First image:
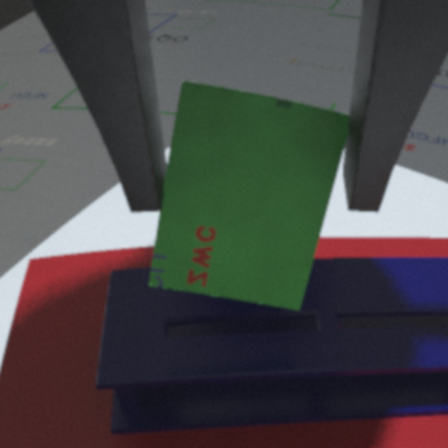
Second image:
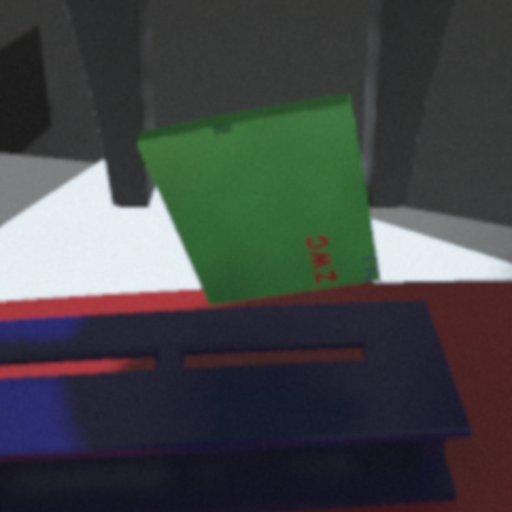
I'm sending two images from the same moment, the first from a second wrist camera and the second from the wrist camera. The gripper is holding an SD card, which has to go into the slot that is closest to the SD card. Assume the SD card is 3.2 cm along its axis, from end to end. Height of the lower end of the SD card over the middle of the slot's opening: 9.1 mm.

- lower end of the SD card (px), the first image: (224, 295)
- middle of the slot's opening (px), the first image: (242, 323)
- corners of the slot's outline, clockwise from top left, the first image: (167, 320), (314, 312), (317, 327), (167, 335)
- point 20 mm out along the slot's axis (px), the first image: (239, 228)
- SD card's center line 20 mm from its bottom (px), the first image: (250, 174)
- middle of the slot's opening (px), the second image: (275, 351)
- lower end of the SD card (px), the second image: (293, 287)
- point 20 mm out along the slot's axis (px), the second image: (277, 230)
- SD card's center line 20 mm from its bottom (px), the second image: (264, 189)
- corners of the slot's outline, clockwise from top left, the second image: (184, 347), (362, 339), (366, 356), (184, 364)
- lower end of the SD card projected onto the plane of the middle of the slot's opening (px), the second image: (292, 339)
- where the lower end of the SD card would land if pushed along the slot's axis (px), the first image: (226, 335)
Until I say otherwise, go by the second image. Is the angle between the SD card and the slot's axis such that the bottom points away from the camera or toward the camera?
away
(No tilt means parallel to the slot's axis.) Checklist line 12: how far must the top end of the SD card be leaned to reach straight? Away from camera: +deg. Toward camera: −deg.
18°
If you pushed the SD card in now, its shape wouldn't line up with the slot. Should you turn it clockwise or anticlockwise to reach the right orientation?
Turn it anticlockwise.
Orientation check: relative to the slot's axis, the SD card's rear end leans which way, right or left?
left
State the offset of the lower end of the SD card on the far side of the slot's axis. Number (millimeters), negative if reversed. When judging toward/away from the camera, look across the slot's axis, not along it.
+3.0
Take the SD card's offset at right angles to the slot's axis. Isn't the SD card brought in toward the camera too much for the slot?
No
